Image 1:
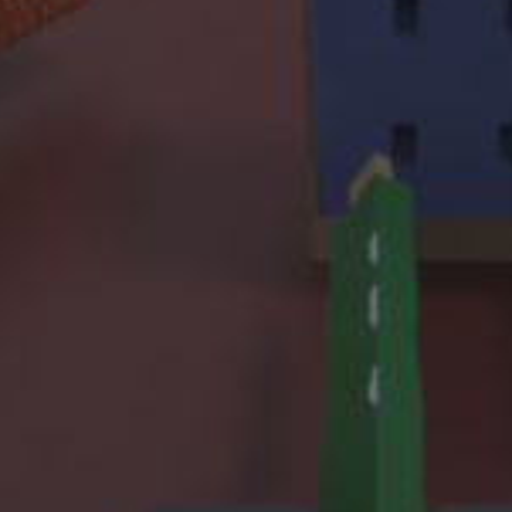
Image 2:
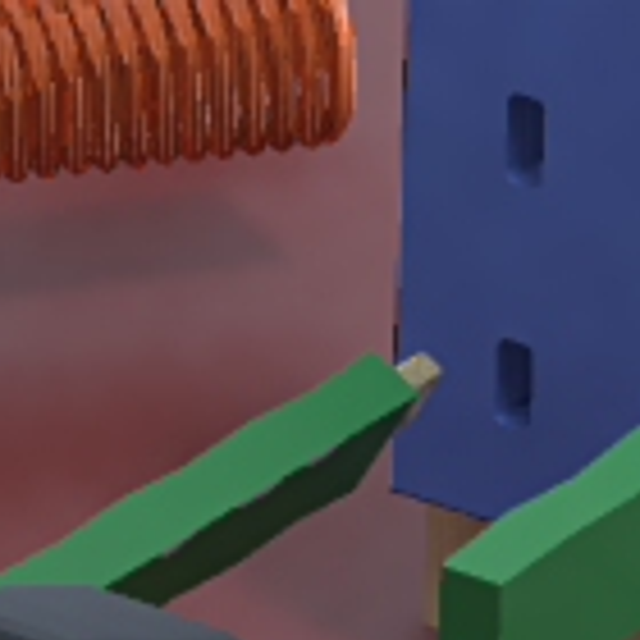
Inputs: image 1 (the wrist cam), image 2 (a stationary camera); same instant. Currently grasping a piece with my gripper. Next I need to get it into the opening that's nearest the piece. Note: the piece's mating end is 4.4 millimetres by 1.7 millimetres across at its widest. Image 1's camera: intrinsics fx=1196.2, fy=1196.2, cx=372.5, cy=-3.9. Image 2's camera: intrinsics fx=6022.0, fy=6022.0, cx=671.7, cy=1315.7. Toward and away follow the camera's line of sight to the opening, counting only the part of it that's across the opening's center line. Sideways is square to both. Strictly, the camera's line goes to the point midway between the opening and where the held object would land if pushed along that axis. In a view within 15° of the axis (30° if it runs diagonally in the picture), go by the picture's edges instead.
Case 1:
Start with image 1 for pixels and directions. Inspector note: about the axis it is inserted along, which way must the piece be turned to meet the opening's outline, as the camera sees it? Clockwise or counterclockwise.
counterclockwise
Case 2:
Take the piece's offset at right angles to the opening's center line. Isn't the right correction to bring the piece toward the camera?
No
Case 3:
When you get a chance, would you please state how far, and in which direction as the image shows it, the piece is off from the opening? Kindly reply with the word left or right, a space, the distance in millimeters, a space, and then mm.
left 3.0 mm
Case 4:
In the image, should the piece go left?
No
